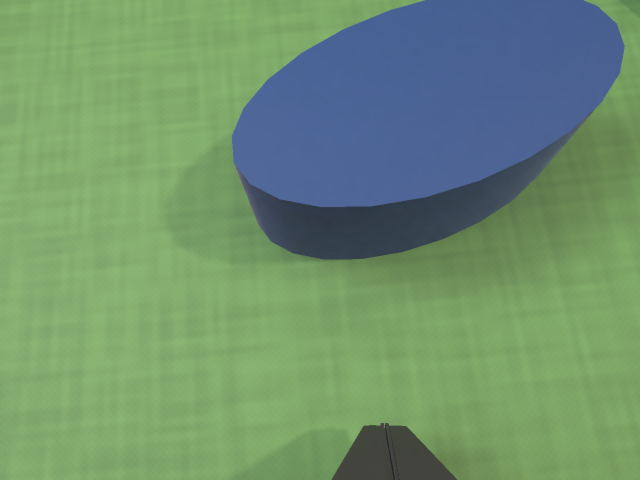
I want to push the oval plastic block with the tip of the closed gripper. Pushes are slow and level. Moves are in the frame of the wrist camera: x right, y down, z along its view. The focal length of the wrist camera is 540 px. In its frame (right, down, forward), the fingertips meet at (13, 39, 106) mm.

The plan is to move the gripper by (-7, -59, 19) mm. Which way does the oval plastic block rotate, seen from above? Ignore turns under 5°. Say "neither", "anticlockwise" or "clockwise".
clockwise

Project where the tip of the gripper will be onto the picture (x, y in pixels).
(342, 153)

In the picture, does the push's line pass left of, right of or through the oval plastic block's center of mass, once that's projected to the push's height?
Left of it
